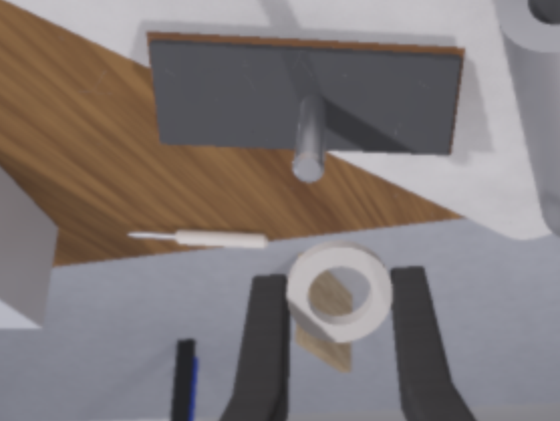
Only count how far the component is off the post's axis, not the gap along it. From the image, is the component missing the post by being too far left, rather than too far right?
No

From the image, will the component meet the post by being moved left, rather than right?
Yes

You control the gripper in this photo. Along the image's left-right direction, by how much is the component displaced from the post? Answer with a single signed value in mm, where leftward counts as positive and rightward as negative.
-8.0 mm

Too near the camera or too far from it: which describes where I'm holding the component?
Too near the camera.

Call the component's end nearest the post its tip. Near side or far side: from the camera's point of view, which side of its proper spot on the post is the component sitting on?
Near side

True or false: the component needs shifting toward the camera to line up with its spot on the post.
False
